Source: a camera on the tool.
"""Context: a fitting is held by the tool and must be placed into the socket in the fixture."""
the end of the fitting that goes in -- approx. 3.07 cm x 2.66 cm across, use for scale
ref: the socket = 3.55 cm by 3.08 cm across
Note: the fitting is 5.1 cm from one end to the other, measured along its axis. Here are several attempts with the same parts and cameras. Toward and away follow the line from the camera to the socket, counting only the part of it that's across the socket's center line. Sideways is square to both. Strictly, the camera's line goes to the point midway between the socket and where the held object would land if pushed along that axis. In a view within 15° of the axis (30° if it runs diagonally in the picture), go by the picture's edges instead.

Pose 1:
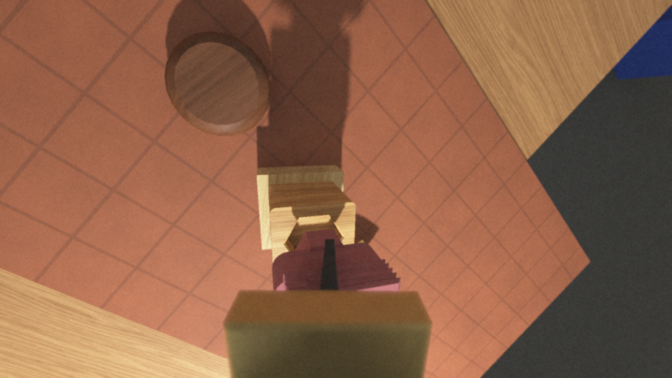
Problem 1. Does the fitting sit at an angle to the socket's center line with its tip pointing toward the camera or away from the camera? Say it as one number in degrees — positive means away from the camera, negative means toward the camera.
0
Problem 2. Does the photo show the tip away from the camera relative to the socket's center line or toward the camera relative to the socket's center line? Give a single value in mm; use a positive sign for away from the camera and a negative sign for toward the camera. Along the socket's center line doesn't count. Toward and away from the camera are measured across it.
0.0
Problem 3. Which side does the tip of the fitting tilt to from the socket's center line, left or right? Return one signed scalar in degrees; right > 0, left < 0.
0
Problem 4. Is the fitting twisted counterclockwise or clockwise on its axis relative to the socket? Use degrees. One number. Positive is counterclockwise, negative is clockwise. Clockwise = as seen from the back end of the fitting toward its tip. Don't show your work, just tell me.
0

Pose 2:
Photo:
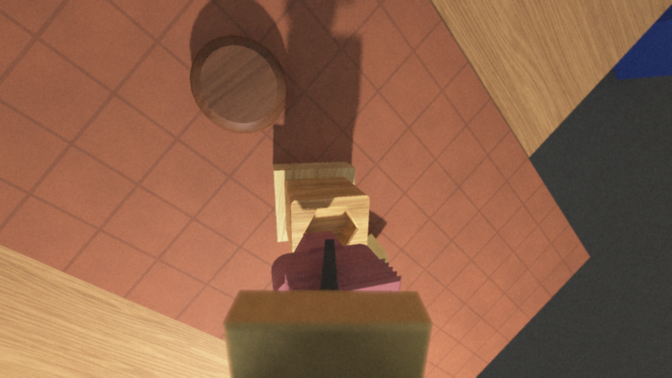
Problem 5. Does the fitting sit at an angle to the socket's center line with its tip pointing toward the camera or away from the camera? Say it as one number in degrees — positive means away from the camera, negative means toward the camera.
0
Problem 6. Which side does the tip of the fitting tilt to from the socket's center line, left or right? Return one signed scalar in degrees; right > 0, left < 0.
-3
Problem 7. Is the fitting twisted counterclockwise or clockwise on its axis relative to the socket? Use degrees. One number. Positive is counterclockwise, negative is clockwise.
-1

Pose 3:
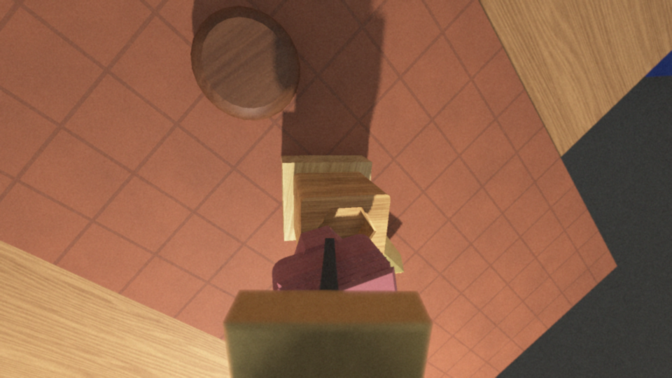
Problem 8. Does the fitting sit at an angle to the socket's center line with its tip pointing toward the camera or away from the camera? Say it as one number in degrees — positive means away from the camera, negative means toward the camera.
1
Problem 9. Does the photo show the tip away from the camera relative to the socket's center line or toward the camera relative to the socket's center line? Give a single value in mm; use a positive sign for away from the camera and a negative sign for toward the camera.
1.0
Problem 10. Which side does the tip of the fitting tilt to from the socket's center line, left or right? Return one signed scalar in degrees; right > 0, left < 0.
-2
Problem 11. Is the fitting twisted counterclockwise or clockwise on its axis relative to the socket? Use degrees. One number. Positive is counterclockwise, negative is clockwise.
13

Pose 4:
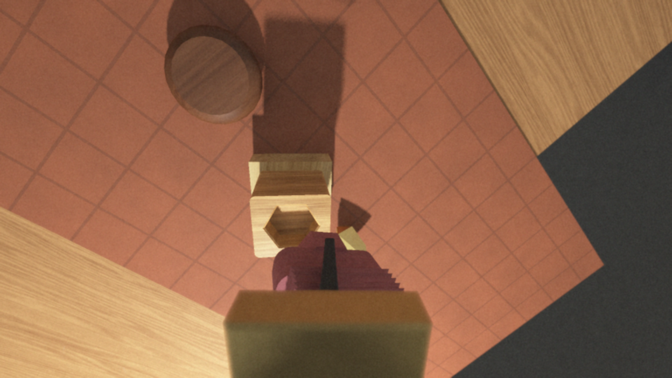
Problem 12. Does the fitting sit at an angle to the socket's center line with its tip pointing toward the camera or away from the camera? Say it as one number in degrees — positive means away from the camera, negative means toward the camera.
5
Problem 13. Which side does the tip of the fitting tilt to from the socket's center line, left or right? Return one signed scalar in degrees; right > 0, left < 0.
-7
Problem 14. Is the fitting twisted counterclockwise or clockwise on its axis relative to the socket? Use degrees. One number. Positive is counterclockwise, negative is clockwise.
-11

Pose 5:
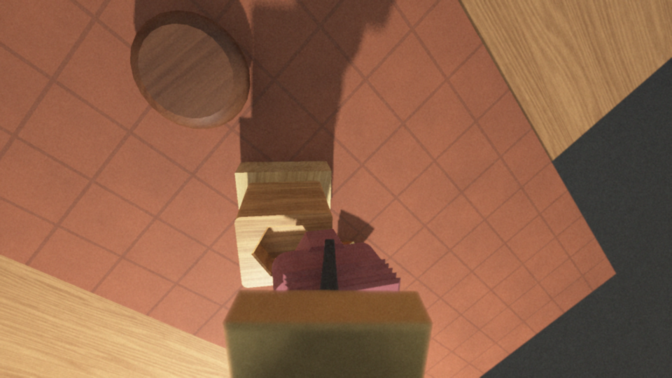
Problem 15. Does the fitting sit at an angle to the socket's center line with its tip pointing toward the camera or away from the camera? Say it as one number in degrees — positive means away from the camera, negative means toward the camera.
5
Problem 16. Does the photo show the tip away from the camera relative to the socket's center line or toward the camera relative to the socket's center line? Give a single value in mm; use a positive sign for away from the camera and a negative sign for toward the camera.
1.2
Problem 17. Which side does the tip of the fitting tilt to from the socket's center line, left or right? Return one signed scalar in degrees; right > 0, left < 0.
-5
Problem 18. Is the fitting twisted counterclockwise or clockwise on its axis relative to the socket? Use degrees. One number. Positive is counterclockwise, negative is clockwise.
0

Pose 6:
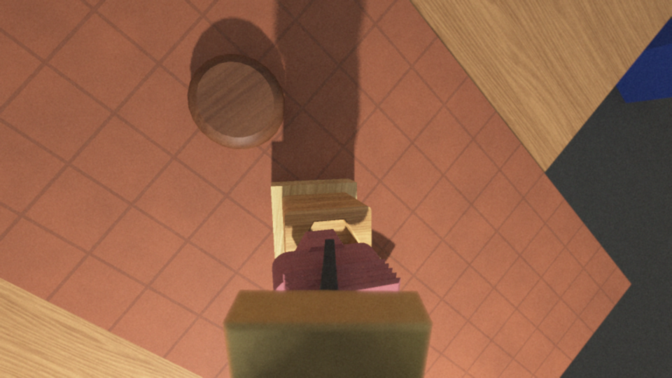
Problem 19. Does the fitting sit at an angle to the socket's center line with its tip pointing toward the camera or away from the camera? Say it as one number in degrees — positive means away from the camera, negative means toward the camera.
-8
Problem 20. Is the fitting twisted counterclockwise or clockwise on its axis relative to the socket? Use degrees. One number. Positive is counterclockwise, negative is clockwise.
0

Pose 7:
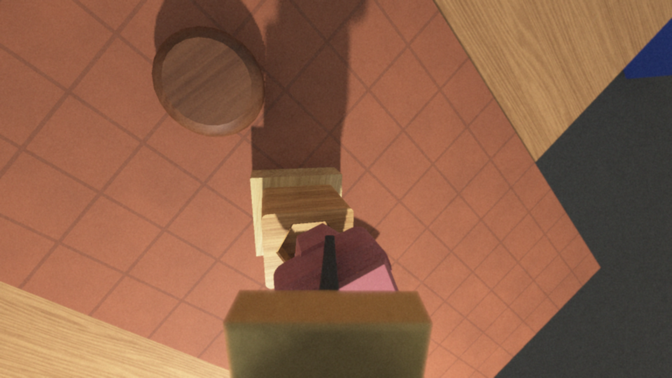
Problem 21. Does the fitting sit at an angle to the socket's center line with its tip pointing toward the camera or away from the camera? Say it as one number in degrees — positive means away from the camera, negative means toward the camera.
0
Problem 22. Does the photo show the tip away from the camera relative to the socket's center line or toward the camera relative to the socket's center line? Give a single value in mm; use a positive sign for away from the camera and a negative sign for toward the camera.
-0.6
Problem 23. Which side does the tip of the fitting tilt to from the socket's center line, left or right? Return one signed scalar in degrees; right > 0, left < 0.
-1
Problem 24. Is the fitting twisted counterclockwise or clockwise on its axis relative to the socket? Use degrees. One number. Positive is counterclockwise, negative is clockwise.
24

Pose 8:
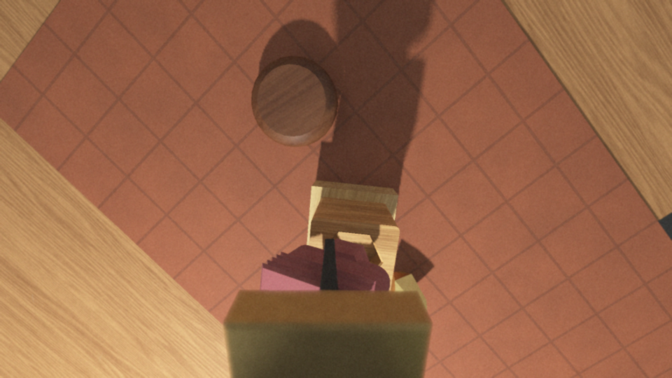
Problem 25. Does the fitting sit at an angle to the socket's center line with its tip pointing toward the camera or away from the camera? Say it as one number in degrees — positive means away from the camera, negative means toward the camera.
6
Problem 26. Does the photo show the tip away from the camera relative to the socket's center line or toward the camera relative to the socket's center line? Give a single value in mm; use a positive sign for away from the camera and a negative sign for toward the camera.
-0.2
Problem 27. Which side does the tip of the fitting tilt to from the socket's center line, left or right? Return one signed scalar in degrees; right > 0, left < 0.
18
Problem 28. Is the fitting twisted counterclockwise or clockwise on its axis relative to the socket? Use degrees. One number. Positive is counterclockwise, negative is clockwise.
-1
